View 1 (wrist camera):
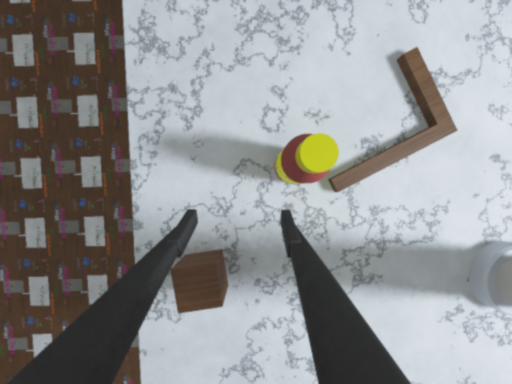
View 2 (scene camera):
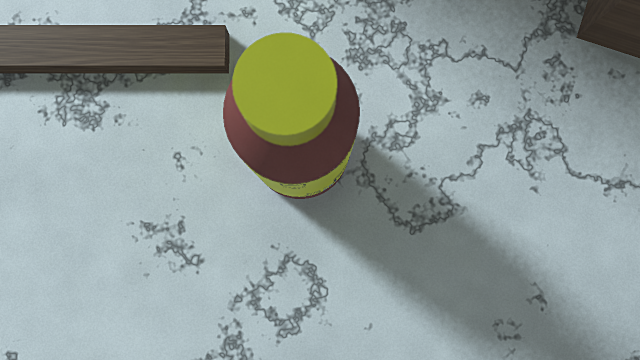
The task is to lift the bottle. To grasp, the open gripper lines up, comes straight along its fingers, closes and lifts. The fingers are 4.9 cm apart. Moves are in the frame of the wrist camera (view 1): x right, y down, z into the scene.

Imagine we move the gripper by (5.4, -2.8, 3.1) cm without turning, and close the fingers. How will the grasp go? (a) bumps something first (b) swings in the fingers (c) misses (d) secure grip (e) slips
e

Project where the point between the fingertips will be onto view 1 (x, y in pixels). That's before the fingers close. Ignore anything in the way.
(315, 173)

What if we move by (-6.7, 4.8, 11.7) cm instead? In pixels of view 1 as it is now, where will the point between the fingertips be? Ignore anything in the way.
(189, 246)

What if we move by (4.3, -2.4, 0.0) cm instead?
(311, 175)

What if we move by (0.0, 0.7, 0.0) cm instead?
(239, 227)

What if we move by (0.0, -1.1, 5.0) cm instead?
(243, 195)

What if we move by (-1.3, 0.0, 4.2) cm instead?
(227, 210)

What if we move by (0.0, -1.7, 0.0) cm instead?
(239, 187)

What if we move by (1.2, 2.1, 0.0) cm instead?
(258, 251)

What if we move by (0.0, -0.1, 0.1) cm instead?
(239, 215)
